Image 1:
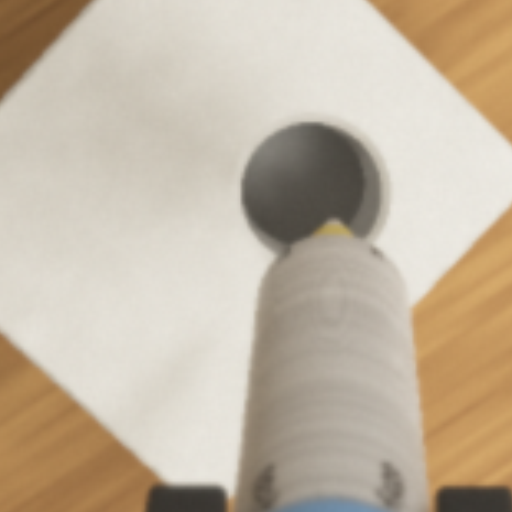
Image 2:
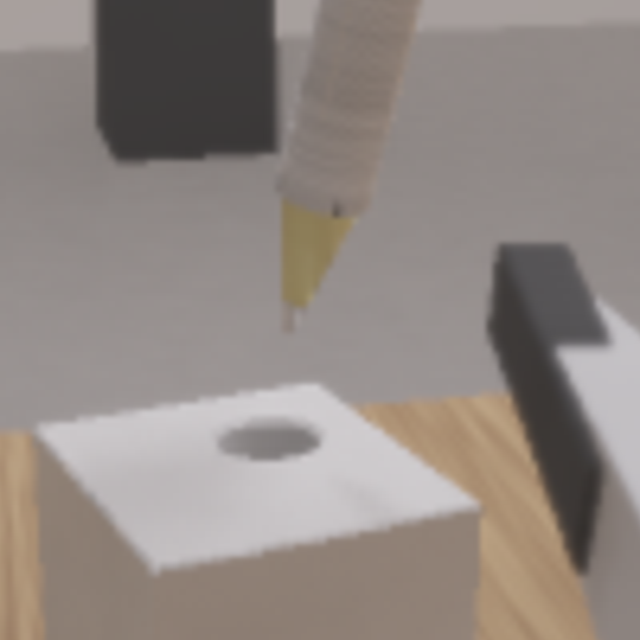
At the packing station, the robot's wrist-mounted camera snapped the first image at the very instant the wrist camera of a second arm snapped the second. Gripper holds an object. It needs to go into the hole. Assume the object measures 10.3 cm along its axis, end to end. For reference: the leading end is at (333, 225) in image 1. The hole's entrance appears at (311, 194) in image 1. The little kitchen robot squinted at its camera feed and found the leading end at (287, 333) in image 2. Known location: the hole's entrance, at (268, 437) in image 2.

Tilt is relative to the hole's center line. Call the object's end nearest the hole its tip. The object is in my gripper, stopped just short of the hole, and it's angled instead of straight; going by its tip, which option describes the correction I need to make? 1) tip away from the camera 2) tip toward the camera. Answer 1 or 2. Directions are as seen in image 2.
2

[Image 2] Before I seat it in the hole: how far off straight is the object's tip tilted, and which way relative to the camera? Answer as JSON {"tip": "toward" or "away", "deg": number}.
{"tip": "away", "deg": 9}
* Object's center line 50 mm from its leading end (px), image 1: (332, 381)
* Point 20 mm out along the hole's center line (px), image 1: (317, 200)
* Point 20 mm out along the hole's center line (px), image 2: (268, 338)
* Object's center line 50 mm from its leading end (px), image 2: (349, 86)
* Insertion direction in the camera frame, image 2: [0.03, 0.97, 0.24]
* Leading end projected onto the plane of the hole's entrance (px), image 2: (288, 436)
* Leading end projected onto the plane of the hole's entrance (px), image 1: (326, 216)
